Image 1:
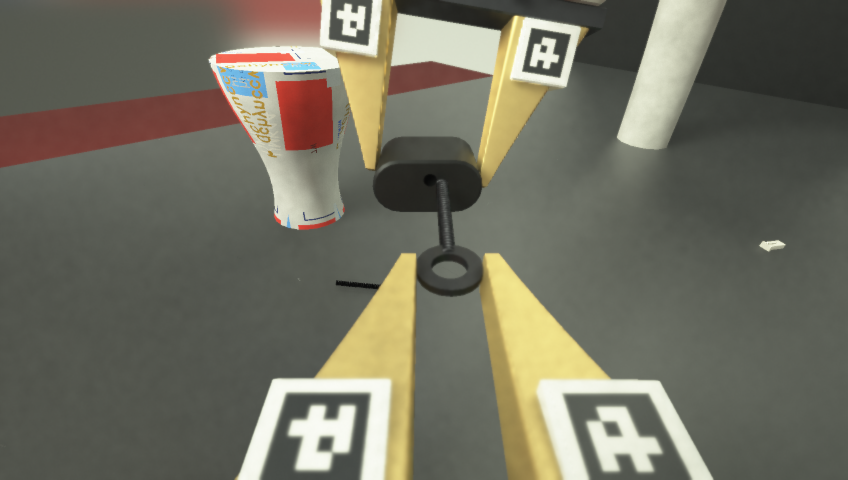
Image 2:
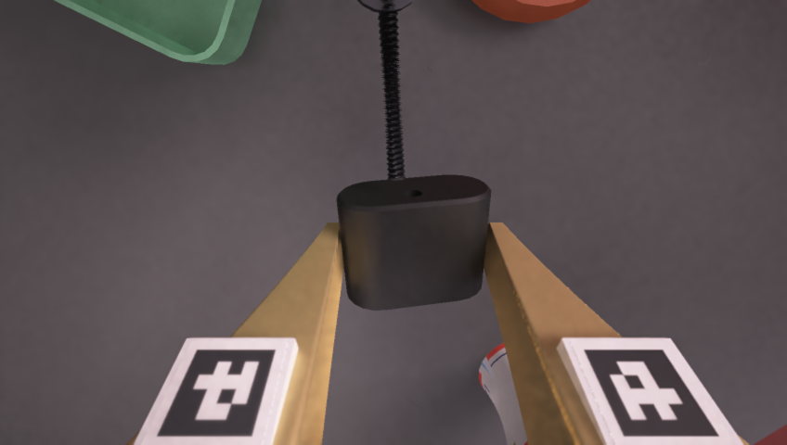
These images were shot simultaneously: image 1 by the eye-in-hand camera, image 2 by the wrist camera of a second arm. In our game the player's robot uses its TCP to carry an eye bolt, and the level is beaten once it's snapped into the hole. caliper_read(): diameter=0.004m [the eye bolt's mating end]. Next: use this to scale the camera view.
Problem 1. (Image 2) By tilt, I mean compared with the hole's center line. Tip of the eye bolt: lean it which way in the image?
Left
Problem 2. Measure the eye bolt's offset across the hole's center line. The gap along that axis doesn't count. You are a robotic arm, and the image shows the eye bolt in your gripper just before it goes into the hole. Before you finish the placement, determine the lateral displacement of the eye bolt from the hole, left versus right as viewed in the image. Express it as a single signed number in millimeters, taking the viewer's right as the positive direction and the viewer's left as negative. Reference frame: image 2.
-3.5 mm
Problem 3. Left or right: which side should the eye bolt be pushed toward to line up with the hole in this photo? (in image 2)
right
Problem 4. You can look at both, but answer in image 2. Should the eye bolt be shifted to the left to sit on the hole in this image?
No
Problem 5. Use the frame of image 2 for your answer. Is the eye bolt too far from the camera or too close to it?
Too close to the camera, by 0.8 mm.
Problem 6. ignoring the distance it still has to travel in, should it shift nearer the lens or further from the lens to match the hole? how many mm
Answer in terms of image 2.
further from the lens, 0.8 mm
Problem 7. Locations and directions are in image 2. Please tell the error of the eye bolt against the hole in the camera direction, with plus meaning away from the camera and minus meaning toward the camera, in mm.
-0.8 mm
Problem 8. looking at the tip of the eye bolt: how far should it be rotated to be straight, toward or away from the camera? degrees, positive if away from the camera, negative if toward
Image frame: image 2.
+6°
